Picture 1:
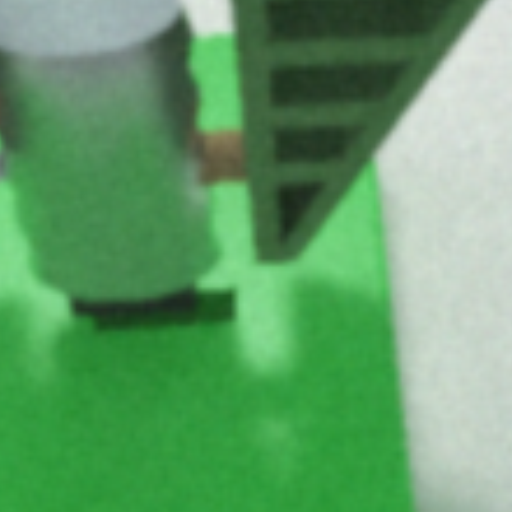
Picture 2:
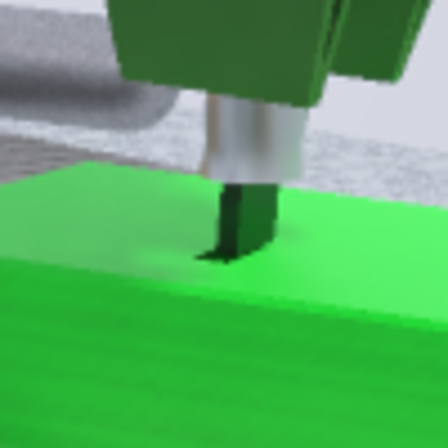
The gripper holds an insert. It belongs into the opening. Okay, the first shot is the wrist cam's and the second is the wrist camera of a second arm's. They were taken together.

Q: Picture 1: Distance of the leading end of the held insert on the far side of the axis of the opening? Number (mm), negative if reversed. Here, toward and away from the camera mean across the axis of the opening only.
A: 1
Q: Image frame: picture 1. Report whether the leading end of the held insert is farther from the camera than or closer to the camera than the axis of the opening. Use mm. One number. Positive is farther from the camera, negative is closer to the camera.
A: 1
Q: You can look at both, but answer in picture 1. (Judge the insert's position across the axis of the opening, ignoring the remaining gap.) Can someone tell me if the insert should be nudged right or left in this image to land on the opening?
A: It should be nudged right.
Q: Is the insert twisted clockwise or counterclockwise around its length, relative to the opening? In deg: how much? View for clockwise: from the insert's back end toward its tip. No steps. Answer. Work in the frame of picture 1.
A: Clockwise, 1°
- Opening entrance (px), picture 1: [164, 309]
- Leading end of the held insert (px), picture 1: [135, 304]
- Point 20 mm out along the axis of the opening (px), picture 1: [129, 119]
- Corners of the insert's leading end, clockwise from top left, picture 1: [75, 298], [195, 291], [196, 310], [74, 317]
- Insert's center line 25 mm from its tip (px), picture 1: [83, 56]
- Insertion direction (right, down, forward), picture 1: [0.03, 0.55, 0.83]
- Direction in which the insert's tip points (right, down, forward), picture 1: [0.03, 0.55, 0.83]
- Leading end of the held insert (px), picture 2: [245, 247]
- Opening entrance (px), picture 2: [230, 252]
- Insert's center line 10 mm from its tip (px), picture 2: [256, 118]
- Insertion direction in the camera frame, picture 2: [-0.08, 0.99, 0.08]
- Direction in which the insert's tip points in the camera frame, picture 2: [-0.08, 0.99, 0.08]
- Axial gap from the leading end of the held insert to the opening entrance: 0 mm
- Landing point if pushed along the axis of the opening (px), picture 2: [245, 249]
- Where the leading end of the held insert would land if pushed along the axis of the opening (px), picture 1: [135, 305]
